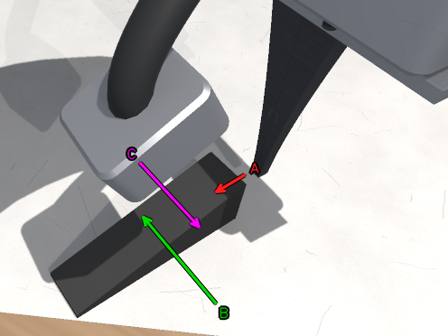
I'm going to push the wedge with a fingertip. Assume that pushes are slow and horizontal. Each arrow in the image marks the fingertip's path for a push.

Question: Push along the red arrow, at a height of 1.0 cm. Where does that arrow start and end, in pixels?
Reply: From (244, 175) to (216, 191)

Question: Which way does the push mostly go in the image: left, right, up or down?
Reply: left

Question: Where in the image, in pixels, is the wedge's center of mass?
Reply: (168, 222)

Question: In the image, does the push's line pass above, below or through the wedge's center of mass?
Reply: Through it

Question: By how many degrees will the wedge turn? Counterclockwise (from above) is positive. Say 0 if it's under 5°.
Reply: 0
